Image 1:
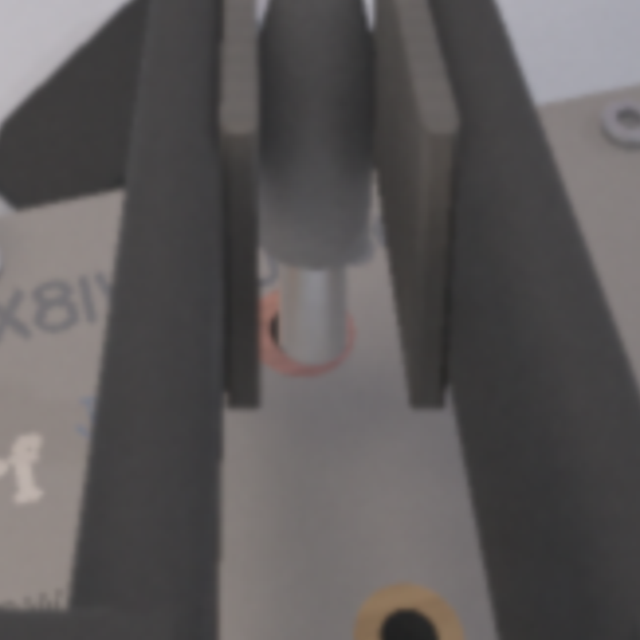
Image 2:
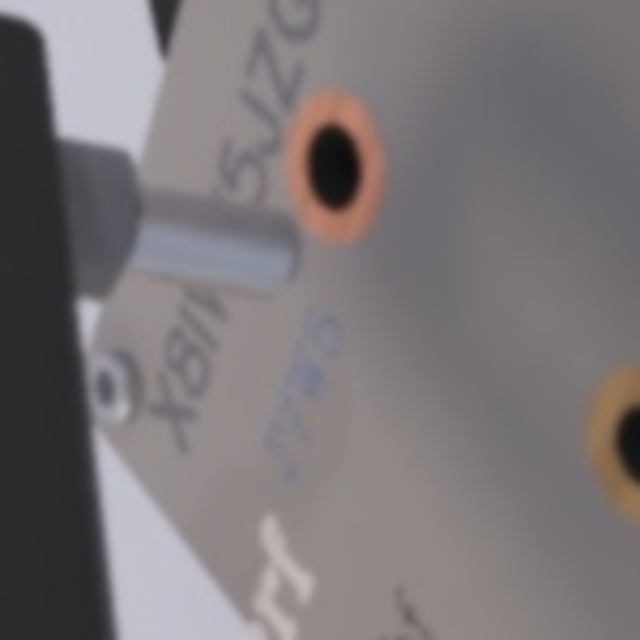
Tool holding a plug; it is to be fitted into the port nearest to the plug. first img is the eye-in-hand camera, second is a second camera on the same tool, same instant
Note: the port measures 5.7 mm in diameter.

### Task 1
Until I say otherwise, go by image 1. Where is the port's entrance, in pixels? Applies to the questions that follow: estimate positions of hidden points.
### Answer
[301, 330]

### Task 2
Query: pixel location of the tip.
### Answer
[312, 350]

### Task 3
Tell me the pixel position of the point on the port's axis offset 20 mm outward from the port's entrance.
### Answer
[307, 186]

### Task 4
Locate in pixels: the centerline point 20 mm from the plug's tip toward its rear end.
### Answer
[315, 137]

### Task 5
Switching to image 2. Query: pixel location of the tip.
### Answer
[287, 257]

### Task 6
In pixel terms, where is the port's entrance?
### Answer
[333, 167]

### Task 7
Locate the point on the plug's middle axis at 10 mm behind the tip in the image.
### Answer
[125, 227]

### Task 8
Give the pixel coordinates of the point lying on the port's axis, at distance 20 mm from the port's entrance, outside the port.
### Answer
[56, 185]

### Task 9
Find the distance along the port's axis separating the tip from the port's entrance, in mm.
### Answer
7.9

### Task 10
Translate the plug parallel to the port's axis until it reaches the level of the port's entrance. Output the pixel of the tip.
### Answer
[395, 247]

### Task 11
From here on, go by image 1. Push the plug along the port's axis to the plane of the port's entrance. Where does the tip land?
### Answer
[310, 402]

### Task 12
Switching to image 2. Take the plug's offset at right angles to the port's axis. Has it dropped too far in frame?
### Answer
Yes

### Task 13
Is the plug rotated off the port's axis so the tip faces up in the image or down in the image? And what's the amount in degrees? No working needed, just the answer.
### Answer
14° down

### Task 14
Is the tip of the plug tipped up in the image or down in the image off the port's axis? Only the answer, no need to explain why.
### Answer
Down

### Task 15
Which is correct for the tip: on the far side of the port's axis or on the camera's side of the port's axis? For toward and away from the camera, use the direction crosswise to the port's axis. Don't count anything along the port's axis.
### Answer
Camera's side

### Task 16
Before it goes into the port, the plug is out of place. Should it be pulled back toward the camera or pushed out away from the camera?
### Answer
Pushed out

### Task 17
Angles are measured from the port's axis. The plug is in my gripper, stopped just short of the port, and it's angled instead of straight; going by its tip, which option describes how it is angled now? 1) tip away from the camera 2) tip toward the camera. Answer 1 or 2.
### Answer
2

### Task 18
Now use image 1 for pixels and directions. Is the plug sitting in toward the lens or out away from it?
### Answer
in

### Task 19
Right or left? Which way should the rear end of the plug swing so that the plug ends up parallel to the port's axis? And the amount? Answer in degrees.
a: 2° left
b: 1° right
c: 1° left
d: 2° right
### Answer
d

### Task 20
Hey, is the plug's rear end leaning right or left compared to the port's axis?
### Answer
Left
